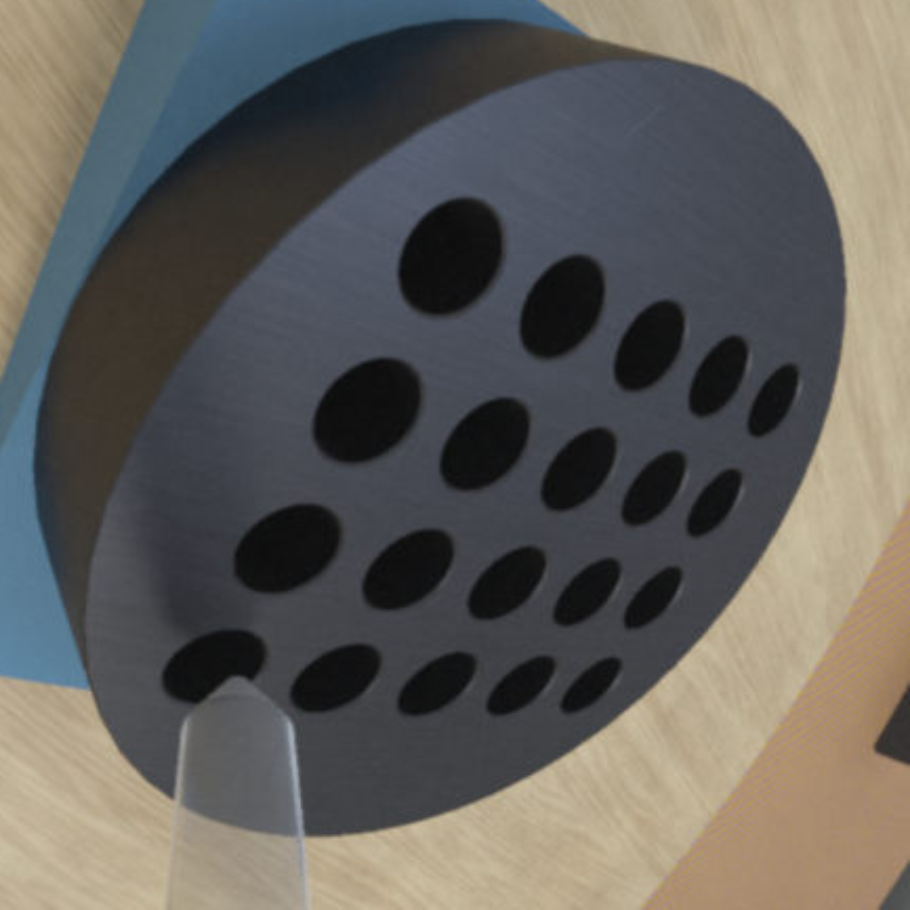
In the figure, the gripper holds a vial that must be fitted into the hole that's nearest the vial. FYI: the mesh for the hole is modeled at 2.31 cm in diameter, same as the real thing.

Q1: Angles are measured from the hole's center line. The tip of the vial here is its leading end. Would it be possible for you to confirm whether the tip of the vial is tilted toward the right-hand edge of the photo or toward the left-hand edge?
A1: It is tilted toward the right-hand edge.

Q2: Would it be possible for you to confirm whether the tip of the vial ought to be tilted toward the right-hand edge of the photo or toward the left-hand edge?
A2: It ought to be tilted toward the left-hand edge.

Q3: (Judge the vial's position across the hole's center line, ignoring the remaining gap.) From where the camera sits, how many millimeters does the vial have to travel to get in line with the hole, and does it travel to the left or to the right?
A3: 2.4 mm, to the left

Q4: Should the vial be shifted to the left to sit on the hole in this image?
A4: Yes

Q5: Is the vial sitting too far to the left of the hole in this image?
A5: No

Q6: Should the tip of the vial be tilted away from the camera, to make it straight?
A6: No

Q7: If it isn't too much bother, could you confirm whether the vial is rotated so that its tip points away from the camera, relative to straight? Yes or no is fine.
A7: Yes
